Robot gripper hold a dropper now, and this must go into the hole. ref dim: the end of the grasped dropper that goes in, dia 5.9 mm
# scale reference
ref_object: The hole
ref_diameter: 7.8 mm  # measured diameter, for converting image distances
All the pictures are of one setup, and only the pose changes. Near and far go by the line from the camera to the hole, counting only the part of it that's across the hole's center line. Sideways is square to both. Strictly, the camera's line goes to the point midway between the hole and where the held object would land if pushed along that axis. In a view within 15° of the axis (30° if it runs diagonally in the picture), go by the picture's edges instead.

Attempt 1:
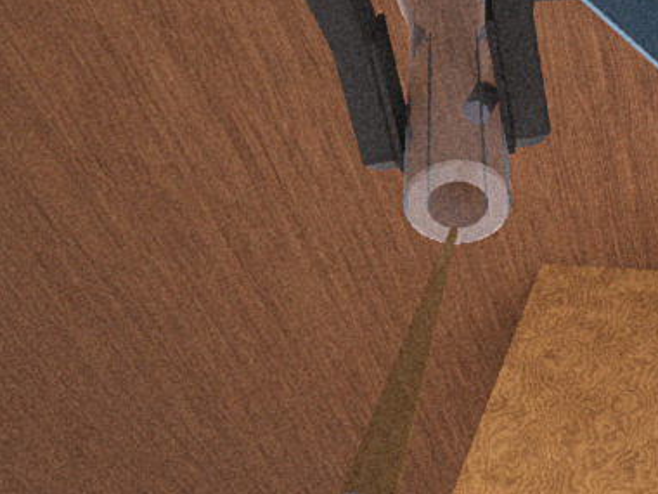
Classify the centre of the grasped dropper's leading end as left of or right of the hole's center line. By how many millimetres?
0.5 mm left
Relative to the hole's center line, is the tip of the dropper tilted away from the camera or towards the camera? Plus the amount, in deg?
8 deg towards
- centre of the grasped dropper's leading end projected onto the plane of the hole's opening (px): [454, 228]

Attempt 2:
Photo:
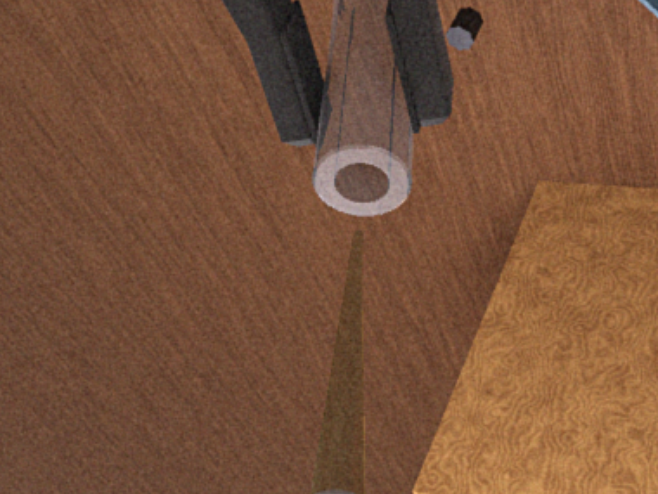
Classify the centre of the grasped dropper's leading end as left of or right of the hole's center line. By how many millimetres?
0.0 mm
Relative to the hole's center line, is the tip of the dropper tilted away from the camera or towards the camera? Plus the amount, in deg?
0 deg
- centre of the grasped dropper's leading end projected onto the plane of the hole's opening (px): [362, 183]

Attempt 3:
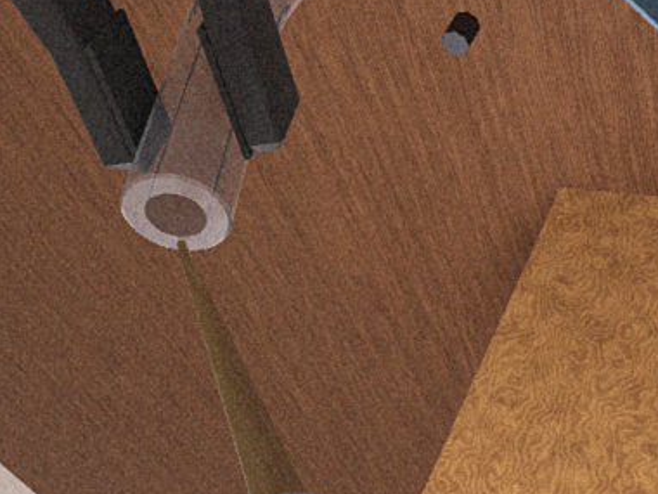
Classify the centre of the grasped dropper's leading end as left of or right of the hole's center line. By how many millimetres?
1.6 mm right
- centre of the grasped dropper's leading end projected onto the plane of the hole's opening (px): [181, 241]

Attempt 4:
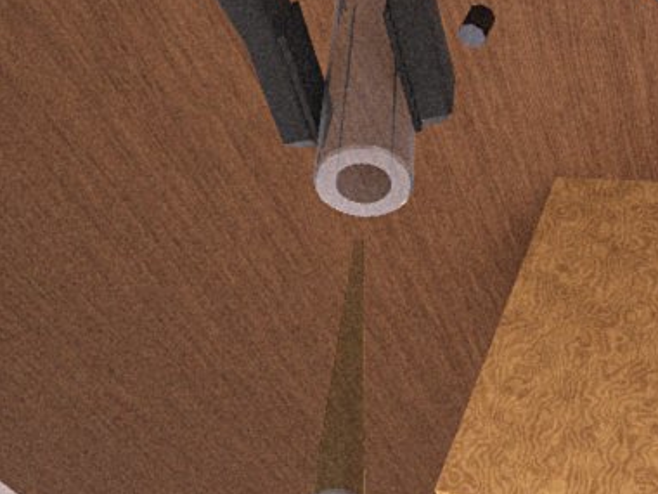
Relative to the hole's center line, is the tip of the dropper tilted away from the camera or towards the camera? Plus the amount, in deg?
2 deg away
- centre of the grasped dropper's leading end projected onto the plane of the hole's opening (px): [362, 194]

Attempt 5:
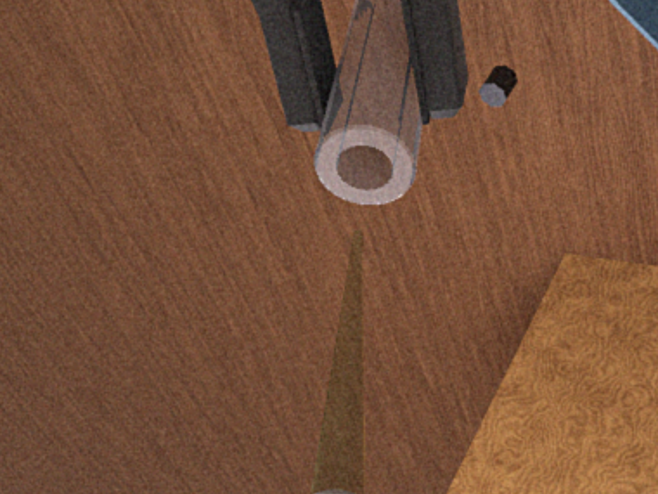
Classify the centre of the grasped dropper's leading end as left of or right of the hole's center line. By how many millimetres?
0.8 mm right
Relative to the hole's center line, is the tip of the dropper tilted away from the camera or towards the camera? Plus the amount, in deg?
3 deg towards
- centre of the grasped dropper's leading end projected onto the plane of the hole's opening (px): [365, 195]

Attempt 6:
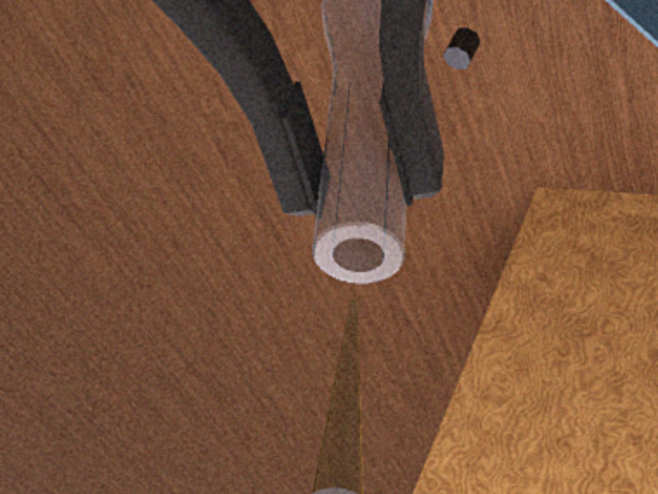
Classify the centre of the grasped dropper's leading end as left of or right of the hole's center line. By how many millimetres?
0.1 mm left
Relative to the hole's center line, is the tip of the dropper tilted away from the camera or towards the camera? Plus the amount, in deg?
17 deg away
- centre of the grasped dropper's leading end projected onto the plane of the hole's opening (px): [357, 252]

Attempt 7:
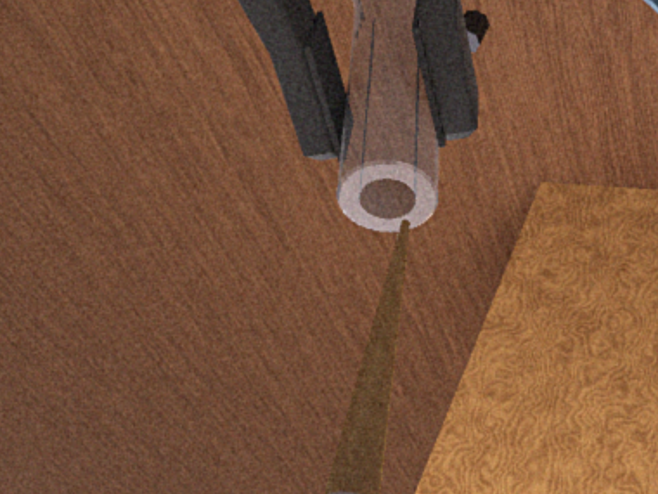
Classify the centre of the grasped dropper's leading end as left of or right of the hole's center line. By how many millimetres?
2.6 mm right
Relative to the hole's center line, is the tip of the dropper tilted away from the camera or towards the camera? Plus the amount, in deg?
4 deg towards
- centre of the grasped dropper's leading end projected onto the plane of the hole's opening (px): [407, 187]
